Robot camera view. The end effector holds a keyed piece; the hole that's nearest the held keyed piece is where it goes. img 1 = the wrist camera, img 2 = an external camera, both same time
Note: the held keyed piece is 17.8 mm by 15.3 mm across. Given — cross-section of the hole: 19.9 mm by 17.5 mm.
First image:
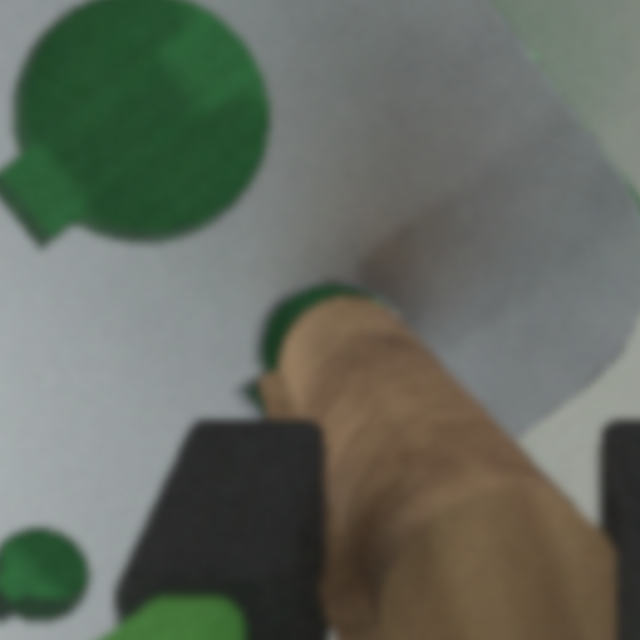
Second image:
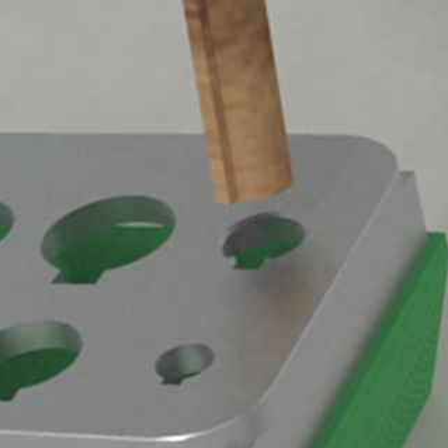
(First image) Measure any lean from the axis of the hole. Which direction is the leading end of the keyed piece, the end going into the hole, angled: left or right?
left

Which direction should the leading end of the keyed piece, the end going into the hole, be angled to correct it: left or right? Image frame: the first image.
right

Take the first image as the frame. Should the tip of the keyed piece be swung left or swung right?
It should be swung right.

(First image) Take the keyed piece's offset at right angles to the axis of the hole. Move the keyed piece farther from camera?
Yes

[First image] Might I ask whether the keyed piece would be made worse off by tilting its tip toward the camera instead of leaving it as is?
No

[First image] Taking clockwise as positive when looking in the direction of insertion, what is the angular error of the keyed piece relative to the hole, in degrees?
21°

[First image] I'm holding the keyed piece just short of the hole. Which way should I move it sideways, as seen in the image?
Left.

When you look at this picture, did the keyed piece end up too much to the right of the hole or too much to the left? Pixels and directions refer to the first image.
right
